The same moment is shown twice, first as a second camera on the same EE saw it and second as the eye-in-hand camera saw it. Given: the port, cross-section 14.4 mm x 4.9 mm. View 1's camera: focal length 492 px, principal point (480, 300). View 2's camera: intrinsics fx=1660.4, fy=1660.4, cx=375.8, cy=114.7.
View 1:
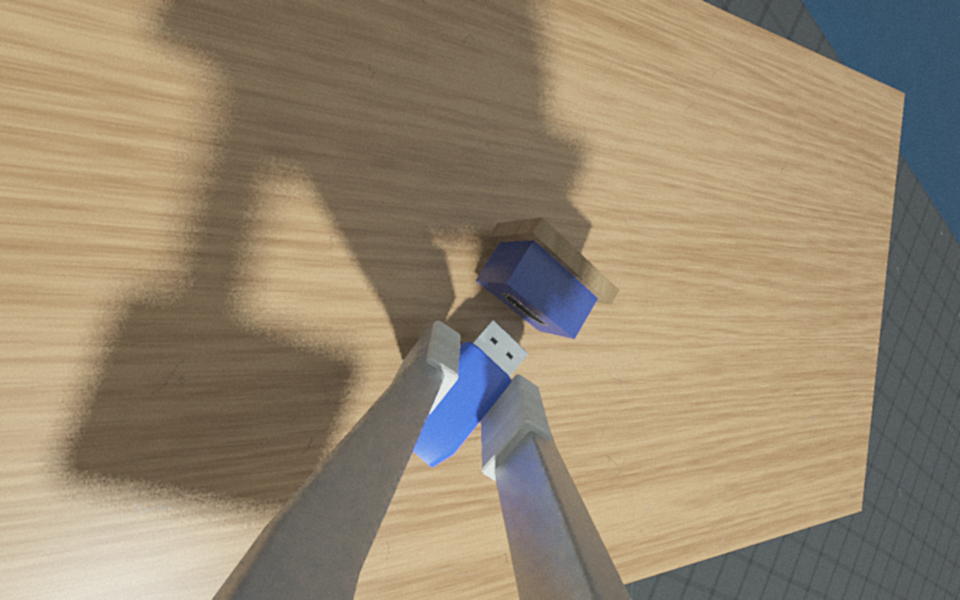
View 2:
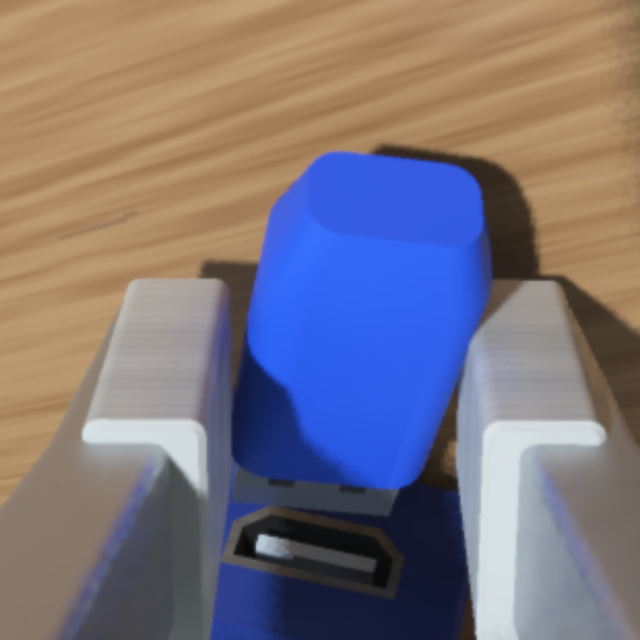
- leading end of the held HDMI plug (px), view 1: (508, 336)
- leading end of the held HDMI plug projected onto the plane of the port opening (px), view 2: (311, 542)
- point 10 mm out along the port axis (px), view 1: (506, 339)
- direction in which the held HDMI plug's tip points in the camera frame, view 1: [0.64, -0.72, 0.27]
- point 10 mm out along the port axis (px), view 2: (315, 487)
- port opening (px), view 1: (524, 309)
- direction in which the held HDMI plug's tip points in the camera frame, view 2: [-0.18, 0.67, 0.72]
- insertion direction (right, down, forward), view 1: [0.52, -0.83, 0.20]
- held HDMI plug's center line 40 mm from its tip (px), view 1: (414, 450)
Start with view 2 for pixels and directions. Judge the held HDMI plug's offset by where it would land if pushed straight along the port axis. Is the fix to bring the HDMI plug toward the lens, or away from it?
Toward the lens, 0.7 mm.
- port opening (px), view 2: (315, 548)
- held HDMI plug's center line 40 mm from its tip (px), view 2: (395, 200)
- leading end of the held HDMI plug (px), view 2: (310, 487)
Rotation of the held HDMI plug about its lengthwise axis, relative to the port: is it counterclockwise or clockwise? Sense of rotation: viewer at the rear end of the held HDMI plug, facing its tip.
counterclockwise
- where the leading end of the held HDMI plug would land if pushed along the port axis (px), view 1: (524, 310)
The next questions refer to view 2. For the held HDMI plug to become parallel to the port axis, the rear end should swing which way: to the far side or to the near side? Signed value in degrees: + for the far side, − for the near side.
3
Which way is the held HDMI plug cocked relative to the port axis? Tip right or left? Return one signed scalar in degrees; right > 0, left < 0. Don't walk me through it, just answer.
-9
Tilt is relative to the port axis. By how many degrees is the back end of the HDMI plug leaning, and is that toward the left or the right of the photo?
9°, toward the right.
